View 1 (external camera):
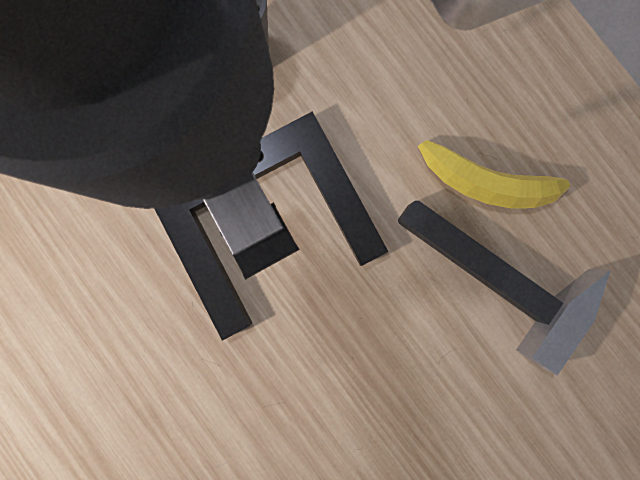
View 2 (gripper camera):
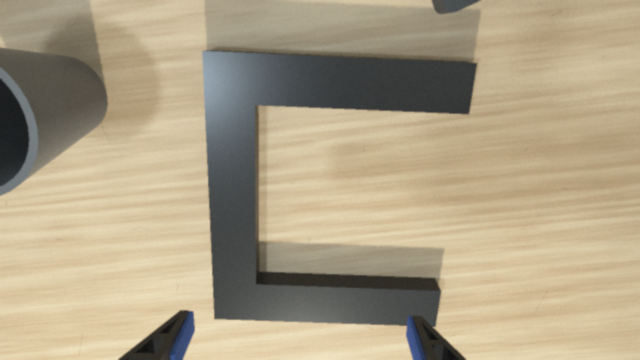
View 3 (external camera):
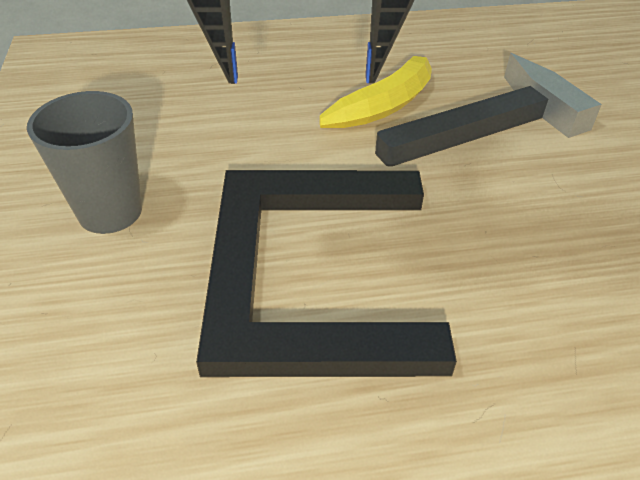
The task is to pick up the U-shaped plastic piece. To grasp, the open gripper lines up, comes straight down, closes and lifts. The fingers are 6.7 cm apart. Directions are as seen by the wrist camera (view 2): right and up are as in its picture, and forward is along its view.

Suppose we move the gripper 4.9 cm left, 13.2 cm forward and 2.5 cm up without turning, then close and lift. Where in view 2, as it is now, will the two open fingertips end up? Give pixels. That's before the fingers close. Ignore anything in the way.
(178, 210) and (285, 212)

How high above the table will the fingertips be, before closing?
0.4 cm

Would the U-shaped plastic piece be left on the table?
No.
